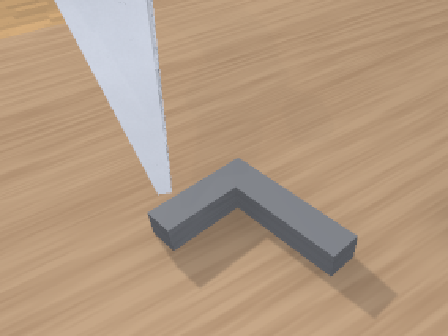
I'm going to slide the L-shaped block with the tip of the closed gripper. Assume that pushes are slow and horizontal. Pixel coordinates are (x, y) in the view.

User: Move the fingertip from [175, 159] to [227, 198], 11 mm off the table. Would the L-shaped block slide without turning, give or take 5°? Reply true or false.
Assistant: true
